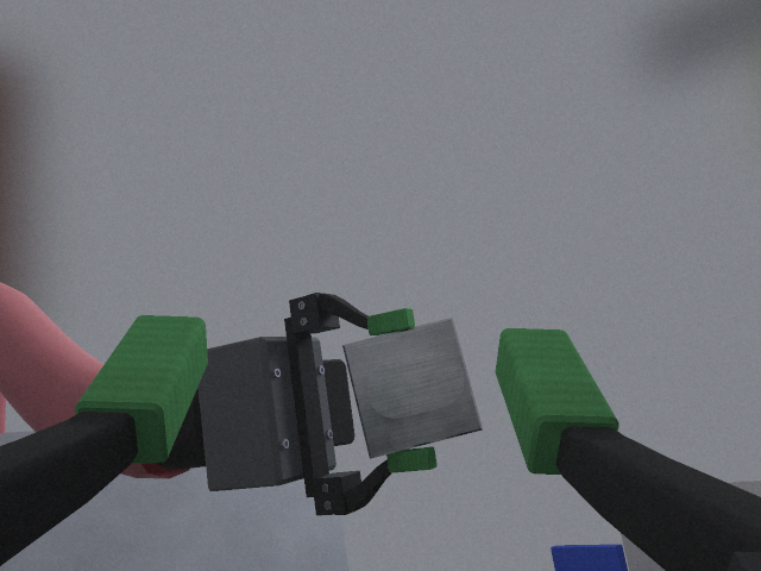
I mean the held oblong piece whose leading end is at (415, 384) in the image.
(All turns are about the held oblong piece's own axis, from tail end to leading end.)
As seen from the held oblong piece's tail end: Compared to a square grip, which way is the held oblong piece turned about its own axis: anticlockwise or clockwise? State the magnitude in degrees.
Clockwise, 6°
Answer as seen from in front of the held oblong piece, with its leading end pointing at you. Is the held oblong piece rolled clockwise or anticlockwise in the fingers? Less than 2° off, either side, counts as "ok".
Anticlockwise
